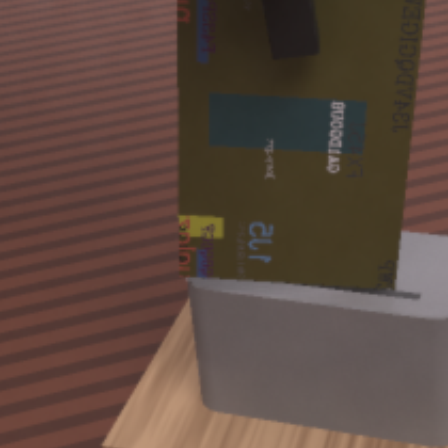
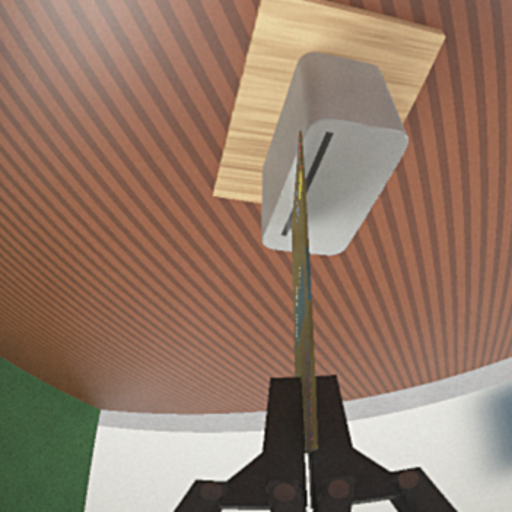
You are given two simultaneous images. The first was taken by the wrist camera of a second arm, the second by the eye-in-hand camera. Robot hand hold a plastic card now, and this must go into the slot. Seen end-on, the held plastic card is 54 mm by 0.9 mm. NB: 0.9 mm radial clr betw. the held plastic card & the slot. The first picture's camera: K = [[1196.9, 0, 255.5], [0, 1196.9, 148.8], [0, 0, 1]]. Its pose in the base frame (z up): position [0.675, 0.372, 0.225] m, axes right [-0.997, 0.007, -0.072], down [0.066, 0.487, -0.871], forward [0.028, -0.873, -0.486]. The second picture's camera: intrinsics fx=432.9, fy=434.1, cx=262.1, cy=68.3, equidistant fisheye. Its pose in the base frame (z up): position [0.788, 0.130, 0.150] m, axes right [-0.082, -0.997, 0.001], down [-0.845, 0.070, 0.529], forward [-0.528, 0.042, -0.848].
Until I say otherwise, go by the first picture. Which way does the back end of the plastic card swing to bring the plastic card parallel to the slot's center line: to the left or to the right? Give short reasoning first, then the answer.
Tip at (286, 282)
50 mm back along its center line: (295, 106)
If it were straight, that would be at (273, 104)
The difference has a component of 21.2 px to the right
At about 4.36 px/mm, that's 21.2 / 4.36 = 4.9 mm
Its back end leans asin(4.9 / 50) = 6° that way, so its tip points to the left
Answer: Left

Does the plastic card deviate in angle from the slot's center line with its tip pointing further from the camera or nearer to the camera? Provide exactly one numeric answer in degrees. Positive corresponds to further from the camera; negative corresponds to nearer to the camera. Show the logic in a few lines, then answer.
If it were straight, the plastic card would be seen about 54° from end-on
It's seen about 53° from end-on
Its back end leans 54 - 53 = 1° nearer to the camera, so its tip points further from the camera
Answer: +1

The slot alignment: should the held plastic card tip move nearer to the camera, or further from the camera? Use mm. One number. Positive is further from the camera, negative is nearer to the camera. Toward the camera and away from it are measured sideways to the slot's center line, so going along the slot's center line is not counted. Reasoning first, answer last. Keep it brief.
The first picture: tip at (286, 282), slot at (311, 283)
The second picture: tip at (296, 185), slot at (304, 190)
Let g be the gap along the axis, d the offset away from the first picture's camera, and s the offset to the right in the first picture
s ≈ -6.1 mm
In the first picture it looks 0.5 mm out along the axis: 0.81 g + 0.58 d + 0.01 s = 0.5
In the second picture it looks -2.6 mm across the axis (right is positive): 1.0 d - 0.05 s = -2.6
Solving: g = 2.8 mm, d = -2.9 mm
Answer: +2.9

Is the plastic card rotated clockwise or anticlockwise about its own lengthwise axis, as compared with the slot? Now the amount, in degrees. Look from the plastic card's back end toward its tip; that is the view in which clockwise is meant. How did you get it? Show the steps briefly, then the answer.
Across its tip, its midline runs from (184, 276) to (389, 288)
Matched to the slot, that would run from (190, 262) to (387, 303)
So it's rolled about 14° anticlockwise
Answer: Anticlockwise, 14°

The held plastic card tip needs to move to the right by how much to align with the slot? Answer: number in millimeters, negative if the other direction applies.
+6.1

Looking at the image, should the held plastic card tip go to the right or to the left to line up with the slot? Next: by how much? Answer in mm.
Right, 6.1 mm

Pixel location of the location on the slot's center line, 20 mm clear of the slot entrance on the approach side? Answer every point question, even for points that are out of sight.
(306, 216)

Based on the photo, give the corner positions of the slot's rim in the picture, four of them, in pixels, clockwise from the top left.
(209, 267), (421, 293), (419, 300), (205, 273)

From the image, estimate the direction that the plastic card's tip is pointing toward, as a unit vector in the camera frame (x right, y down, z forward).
[-0.03, 0.86, 0.51]

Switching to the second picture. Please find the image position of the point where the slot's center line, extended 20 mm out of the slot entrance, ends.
(308, 236)

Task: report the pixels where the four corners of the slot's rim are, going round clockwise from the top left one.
(326, 131), (333, 132), (286, 236), (280, 235)

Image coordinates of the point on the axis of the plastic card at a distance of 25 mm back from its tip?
(298, 250)

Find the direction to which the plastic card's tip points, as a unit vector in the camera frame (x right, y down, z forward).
[0.02, -0.61, 0.79]

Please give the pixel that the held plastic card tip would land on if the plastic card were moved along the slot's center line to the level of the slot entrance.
(295, 179)

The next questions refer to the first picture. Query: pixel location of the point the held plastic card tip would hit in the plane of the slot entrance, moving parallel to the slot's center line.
(287, 291)
